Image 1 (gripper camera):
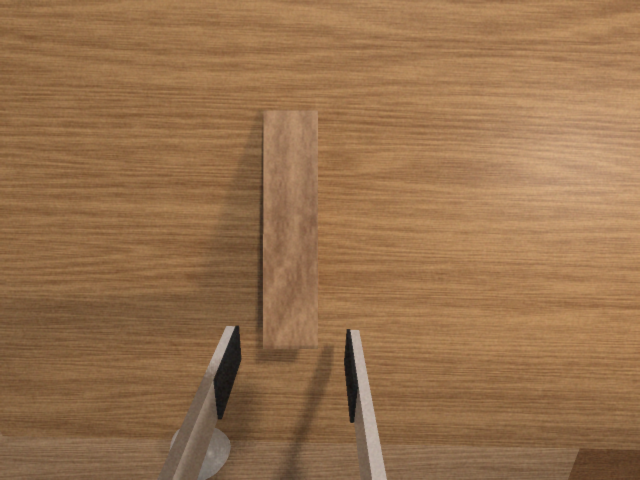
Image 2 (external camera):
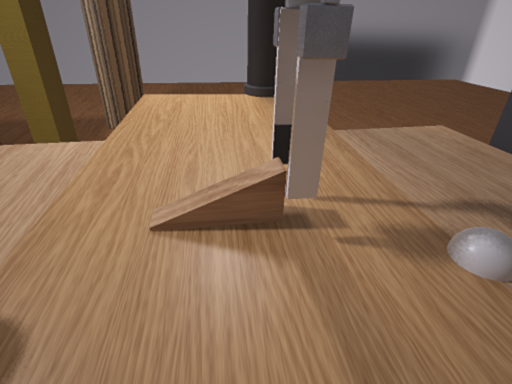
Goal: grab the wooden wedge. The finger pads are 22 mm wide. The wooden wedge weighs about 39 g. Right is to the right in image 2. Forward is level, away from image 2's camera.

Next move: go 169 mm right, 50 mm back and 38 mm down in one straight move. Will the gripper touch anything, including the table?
Yes.
